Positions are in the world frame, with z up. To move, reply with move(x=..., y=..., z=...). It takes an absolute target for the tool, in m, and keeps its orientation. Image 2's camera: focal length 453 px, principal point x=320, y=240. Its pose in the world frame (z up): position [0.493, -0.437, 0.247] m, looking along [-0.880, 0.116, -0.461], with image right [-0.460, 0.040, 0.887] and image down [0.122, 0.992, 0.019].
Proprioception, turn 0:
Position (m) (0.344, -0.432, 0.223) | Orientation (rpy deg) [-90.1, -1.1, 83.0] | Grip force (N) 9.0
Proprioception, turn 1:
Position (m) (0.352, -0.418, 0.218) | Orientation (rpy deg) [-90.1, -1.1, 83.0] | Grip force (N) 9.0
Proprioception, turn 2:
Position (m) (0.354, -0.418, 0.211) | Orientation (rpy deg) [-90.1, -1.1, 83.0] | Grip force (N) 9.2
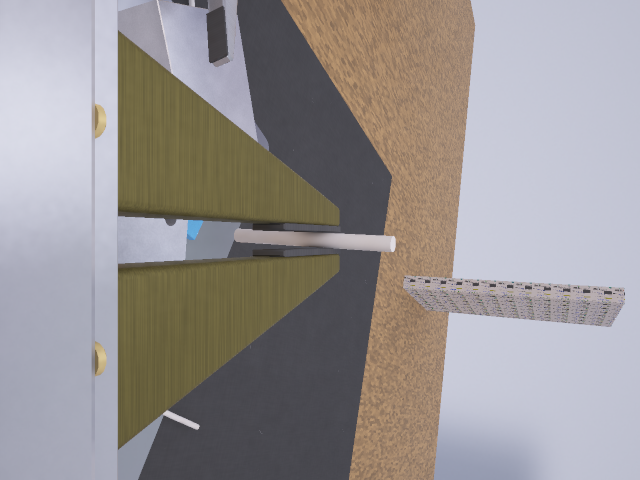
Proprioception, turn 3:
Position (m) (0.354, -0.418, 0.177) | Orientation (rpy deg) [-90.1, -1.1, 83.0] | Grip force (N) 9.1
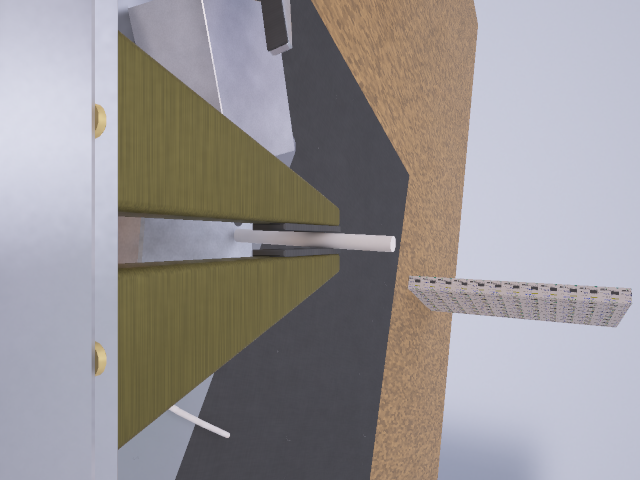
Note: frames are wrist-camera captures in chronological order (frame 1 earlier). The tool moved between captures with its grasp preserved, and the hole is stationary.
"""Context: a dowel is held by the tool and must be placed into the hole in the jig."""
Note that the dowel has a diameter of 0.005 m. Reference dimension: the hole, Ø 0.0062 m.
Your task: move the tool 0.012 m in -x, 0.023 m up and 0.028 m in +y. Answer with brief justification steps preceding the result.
Now at (0.354, -0.418, 0.177)
Move by (-0.012, 0.028, 0.023)
x: 0.354 - 0.012 = 0.342
y: -0.418 + 0.028 = -0.390
z: 0.177 + 0.023 = 0.200
So: move(x=0.342, y=-0.390, z=0.200)
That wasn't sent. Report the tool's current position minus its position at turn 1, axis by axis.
(0.002, 0.000, -0.041)
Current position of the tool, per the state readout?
(0.354, -0.418, 0.177)
